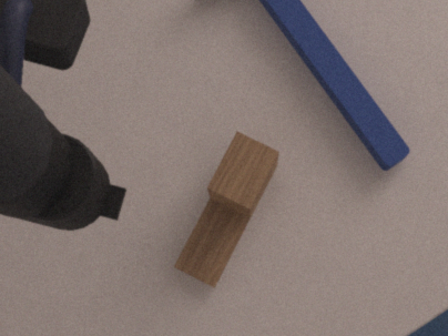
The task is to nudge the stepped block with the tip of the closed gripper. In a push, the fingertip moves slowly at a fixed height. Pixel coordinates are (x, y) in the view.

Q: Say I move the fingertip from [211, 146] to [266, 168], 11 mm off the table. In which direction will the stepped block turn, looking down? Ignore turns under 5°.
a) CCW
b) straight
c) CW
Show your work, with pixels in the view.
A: In the view, it goes mostly right.
The center of mass is at [237, 189].
The push's line passes above the center of mass.
Pushing right, above the center of mass, turns it clockwise.
Answer: c
